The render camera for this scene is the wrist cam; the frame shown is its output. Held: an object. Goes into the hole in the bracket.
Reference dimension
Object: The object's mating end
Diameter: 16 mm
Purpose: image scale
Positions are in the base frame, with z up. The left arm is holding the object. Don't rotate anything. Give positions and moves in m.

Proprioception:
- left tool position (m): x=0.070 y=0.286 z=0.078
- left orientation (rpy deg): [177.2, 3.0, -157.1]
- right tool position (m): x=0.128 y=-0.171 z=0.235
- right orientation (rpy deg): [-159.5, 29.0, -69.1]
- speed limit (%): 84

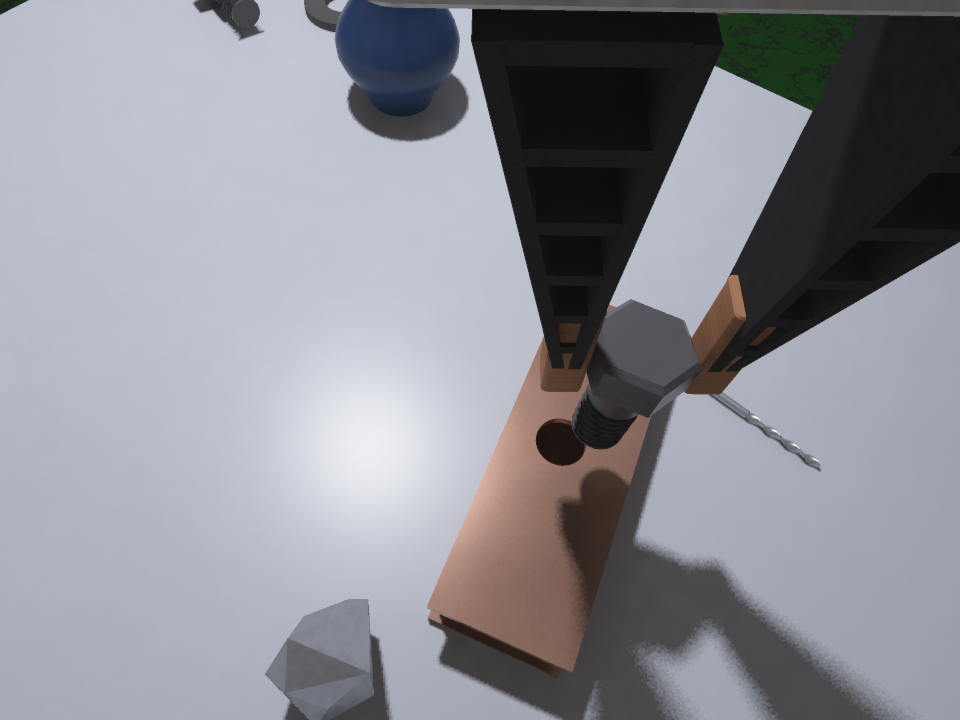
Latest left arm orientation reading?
[177.2, 3.0, -157.1]
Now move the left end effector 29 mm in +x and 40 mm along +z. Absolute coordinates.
x=0.099 y=0.286 z=0.118
